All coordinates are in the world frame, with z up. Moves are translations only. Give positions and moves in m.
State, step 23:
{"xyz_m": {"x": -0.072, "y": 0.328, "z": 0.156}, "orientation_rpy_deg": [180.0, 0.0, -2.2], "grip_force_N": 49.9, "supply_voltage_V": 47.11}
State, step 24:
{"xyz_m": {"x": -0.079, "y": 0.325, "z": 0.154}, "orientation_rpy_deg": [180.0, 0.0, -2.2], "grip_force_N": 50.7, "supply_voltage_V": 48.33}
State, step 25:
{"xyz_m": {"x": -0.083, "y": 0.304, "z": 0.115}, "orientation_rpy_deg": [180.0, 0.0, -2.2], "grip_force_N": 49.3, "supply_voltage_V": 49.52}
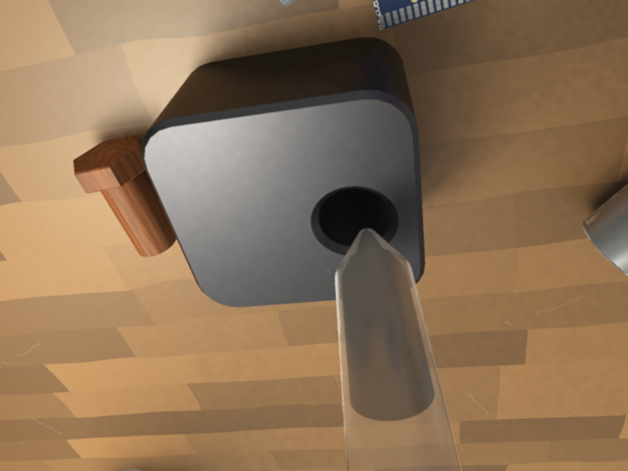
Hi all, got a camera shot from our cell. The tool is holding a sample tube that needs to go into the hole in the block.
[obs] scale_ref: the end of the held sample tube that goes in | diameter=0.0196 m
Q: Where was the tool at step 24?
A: {"x": -0.079, "y": 0.325, "z": 0.154}

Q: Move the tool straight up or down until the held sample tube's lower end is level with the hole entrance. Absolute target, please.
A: {"x": -0.083, "y": 0.304, "z": 0.115}
